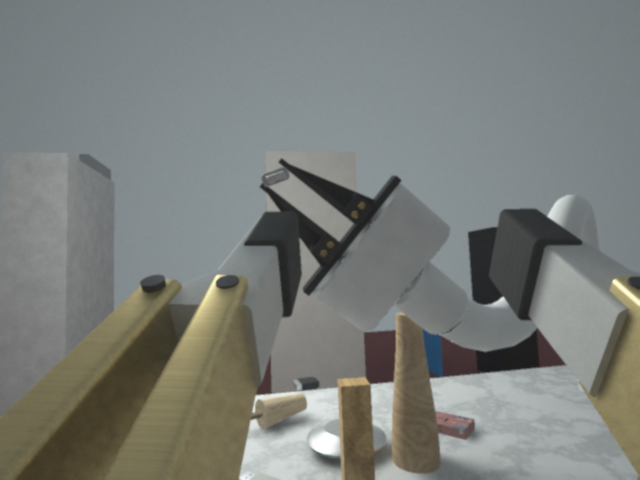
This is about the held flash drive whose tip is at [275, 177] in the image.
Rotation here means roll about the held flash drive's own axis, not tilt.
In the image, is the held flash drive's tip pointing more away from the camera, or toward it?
Toward

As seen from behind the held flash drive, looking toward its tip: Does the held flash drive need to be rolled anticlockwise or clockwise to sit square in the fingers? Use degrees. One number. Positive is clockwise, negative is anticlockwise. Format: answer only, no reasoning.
32

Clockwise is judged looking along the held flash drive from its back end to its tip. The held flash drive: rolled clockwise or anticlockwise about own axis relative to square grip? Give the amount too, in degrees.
Anticlockwise, 32 degrees
